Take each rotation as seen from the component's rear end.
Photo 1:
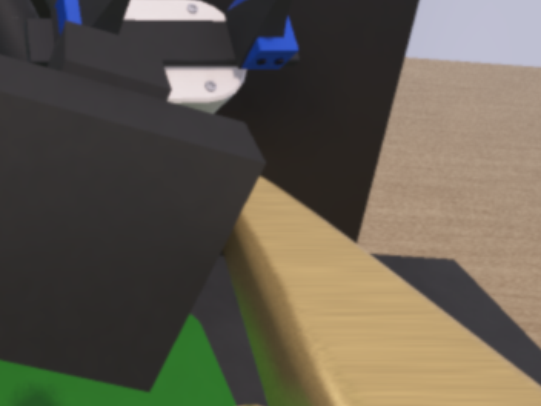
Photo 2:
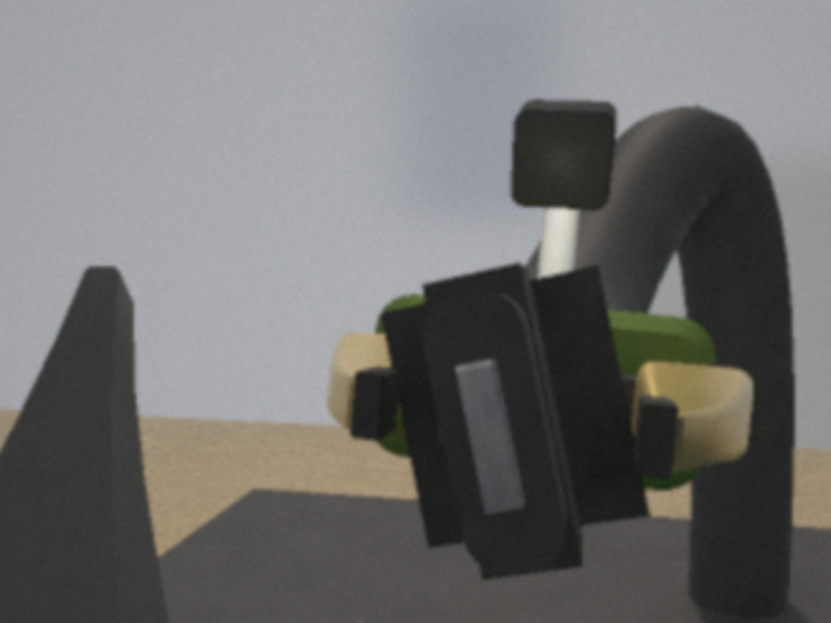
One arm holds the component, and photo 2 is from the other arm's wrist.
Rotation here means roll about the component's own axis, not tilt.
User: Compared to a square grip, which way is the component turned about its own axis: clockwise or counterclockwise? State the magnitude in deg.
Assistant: Clockwise, 17.0°

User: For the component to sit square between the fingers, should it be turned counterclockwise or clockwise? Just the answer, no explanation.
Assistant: Counterclockwise

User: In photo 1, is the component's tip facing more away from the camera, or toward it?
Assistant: Away
